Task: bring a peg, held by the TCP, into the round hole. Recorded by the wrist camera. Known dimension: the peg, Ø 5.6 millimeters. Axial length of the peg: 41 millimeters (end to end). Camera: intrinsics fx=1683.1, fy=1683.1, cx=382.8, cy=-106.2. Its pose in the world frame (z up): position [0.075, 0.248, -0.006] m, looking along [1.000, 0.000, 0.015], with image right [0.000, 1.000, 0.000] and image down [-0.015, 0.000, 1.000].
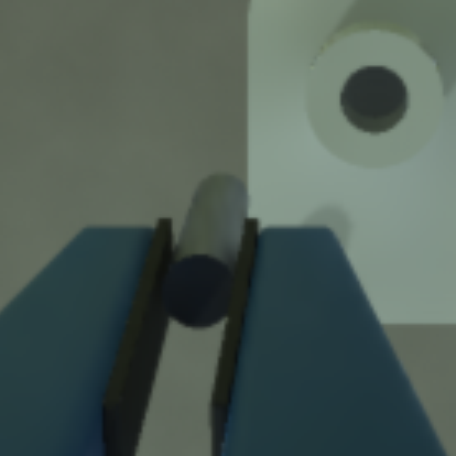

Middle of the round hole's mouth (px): x=374, y=99
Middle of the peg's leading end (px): x=221, y=200
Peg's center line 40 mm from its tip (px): x=199, y=288
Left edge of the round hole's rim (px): x=340, y=99
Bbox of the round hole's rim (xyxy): [340, 65, 408, 133]
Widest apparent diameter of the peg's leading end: 56 px
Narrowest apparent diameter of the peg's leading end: 55 px
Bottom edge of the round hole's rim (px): x=374, y=133
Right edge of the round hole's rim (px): x=408, y=99
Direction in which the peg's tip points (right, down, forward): [-0.06, 0.02, 1.00]
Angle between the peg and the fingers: 15 degrees
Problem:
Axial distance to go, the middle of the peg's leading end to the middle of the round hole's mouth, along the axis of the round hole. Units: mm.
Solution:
Hard to tell when looking along the axis: probably 2 to 21 mm. A look from the side would settle it.
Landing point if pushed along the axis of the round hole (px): x=228, y=187
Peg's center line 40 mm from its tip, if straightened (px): x=170, y=305
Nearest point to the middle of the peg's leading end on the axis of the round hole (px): x=374, y=109
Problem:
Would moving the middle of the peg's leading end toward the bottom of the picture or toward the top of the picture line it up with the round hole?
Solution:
Up
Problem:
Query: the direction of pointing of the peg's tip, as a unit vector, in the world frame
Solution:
[1.00, -0.06, 0.03]
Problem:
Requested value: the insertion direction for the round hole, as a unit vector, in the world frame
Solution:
[1.00, 0.00, 0.00]
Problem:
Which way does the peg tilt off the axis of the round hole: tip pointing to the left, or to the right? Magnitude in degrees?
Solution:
Left, 3 degrees
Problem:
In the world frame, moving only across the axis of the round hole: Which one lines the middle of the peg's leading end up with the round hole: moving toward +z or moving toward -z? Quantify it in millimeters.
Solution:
-z, 9.1 mm
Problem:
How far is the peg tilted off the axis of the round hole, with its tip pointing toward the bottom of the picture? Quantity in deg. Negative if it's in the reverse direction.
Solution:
2
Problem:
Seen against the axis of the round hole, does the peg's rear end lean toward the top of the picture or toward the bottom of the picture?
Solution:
Up
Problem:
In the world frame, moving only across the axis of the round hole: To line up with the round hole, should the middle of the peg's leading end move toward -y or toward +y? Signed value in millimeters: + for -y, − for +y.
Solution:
-15.2
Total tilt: 4 degrees
